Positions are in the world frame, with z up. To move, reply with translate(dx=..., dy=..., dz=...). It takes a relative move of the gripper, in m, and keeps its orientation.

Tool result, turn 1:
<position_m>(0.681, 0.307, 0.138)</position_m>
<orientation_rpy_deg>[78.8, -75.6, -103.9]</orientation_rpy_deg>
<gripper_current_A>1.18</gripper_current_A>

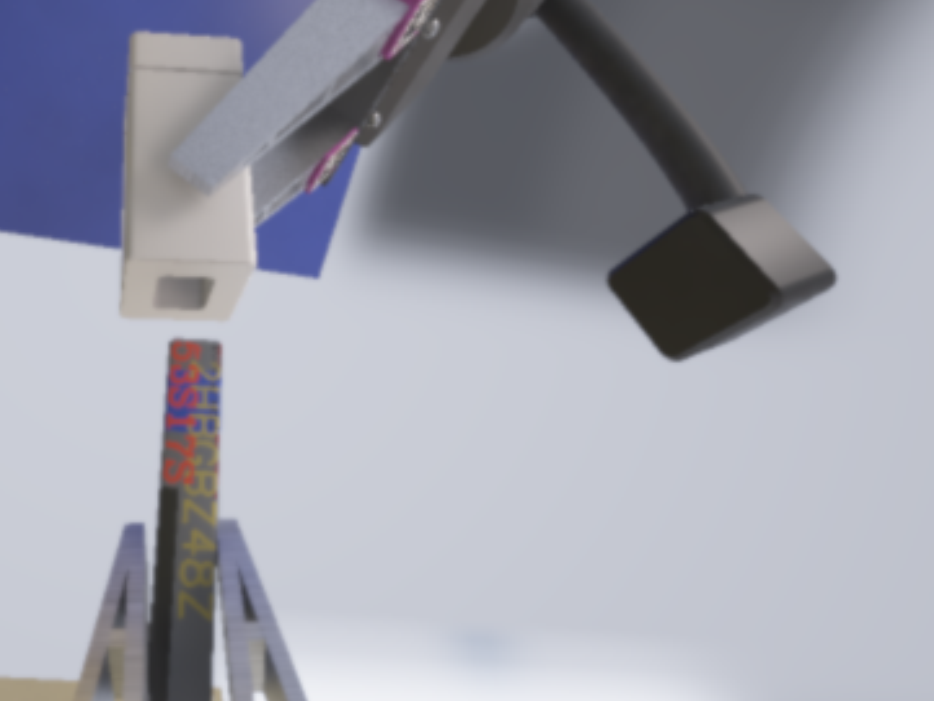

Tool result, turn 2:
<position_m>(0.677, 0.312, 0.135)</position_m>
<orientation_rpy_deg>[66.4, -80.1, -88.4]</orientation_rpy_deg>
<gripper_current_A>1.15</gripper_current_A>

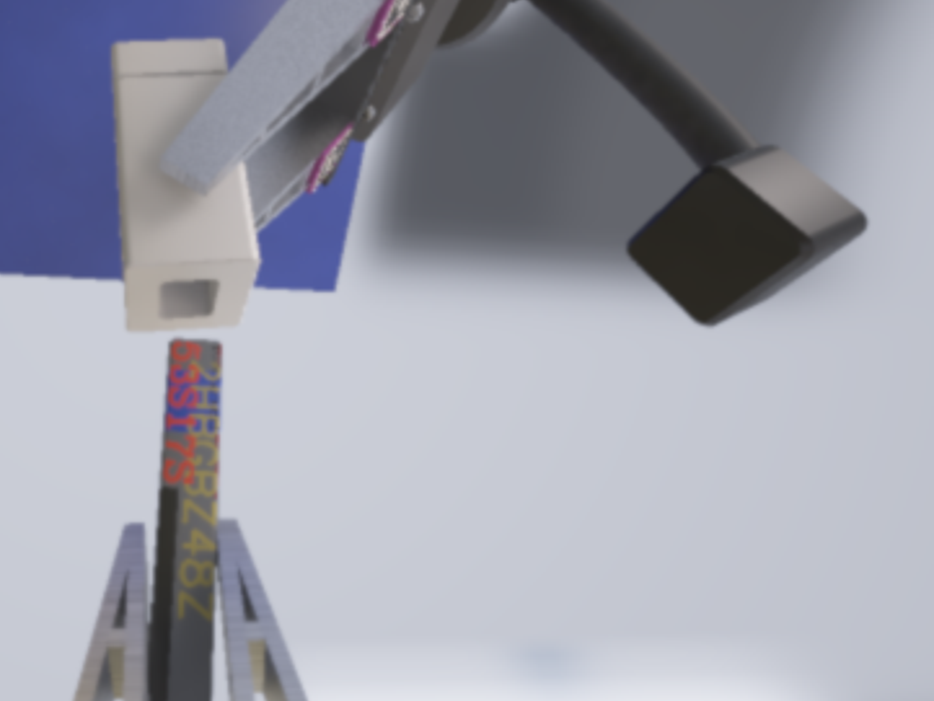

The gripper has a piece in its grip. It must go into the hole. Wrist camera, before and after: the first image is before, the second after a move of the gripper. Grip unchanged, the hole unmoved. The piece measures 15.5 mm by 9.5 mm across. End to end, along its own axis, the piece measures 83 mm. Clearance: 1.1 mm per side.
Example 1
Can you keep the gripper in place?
translate(dx=0.000, dy=0.000, dz=0.000)
